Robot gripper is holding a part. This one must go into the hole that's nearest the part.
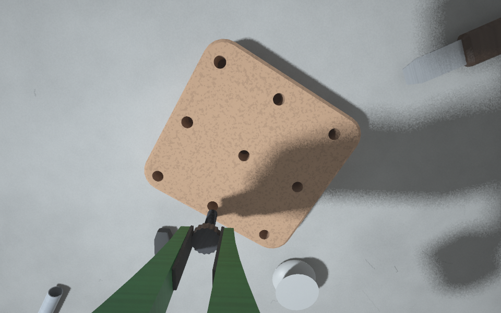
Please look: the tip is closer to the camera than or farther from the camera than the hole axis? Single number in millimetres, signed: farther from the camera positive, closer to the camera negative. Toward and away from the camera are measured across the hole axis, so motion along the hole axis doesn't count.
4.1
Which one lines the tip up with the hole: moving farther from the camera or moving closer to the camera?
closer
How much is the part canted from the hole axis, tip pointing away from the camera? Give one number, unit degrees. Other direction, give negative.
1
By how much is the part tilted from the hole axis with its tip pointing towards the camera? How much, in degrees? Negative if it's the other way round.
-1
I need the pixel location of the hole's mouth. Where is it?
(212, 206)
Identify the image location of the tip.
(212, 213)
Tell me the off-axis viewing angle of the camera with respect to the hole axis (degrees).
27 degrees
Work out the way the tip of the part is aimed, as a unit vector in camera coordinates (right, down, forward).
[-0.02, -0.23, 0.97]
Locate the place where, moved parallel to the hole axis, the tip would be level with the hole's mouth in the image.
(212, 212)
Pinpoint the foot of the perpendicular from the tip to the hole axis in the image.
(212, 207)
